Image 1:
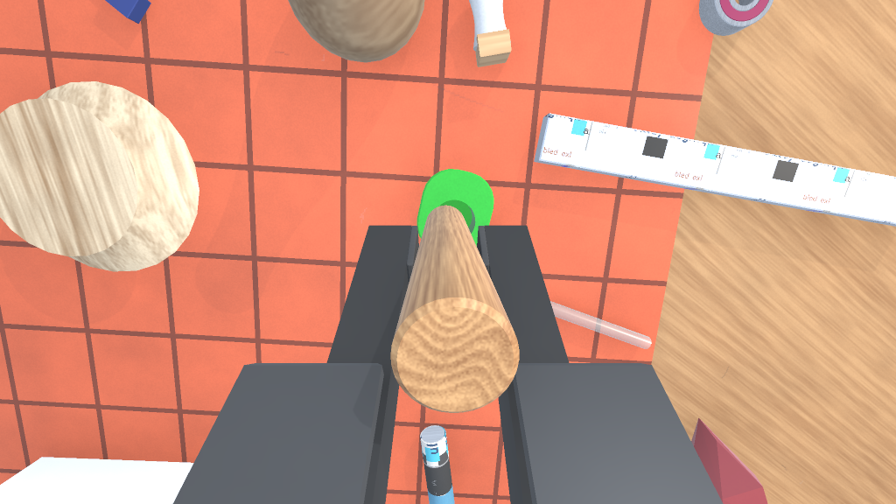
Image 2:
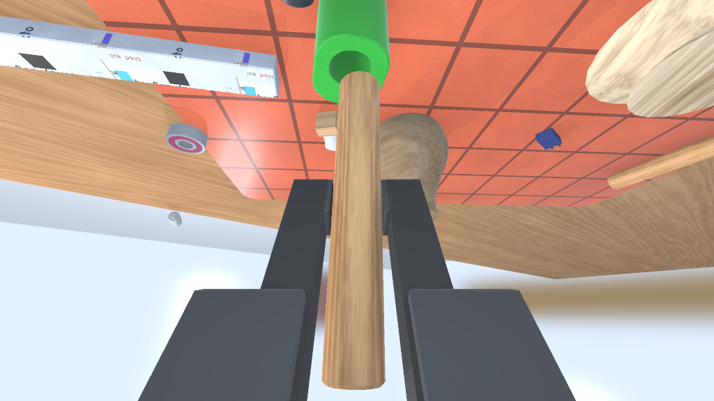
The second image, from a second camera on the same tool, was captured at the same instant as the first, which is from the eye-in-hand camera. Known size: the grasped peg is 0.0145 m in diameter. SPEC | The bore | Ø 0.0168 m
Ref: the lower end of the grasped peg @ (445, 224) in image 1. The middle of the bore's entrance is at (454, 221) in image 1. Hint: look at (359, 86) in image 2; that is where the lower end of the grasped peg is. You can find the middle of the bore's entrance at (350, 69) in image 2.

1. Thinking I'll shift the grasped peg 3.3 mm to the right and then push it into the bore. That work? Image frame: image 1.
No. Swing the grasped peg's tail end 3° toward the top of the picture, pivoting on its tip. Then make that move, and guide it straight in.
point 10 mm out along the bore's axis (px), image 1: (454, 224)
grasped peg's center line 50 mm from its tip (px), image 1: (448, 260)
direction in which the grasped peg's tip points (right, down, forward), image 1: [-0.02, -0.24, 0.97]
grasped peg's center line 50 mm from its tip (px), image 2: (356, 210)
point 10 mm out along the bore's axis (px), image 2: (350, 89)
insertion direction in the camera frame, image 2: [0.00, -0.93, 0.38]
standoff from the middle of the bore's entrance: 8.6 mm
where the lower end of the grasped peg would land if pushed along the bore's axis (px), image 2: (359, 68)
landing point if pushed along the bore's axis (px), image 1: (445, 222)
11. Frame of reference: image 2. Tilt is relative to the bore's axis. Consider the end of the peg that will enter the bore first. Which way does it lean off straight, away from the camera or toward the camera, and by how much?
Away from the camera, 3°
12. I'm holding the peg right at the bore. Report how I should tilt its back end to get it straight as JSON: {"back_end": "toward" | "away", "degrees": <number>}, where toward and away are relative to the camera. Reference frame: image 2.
{"back_end": "away", "degrees": 3}
